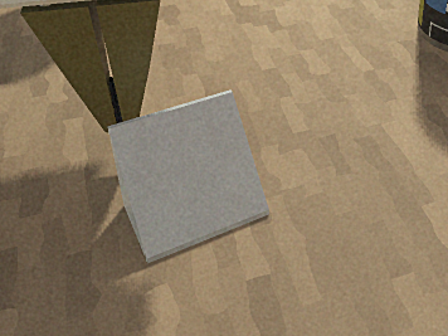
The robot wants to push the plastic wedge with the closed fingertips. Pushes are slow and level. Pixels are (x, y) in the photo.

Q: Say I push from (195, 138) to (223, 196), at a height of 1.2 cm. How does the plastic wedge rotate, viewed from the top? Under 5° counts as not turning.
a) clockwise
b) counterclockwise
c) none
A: a
